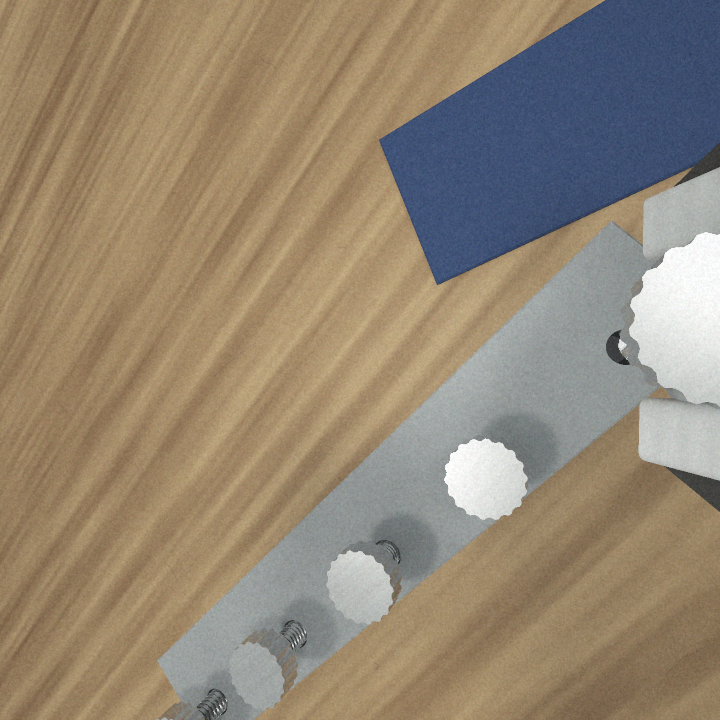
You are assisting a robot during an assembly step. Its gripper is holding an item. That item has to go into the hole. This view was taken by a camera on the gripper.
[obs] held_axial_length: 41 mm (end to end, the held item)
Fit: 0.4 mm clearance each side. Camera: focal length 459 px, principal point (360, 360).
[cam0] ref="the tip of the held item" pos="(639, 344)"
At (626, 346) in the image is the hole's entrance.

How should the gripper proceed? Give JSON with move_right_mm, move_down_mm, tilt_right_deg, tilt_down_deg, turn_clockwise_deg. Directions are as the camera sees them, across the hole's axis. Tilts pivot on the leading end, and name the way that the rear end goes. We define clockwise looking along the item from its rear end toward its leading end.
{"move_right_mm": 0.1, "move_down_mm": -0.1, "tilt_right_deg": 0, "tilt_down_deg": 1, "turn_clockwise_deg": 0}
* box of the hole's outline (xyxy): [606, 329, 647, 364]
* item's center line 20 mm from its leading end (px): (668, 336)
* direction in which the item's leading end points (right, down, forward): [0.38, 0.02, 0.92]
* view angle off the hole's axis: 7.8°
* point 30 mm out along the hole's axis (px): (661, 339)
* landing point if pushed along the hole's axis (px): (625, 347)
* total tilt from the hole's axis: 0.8°
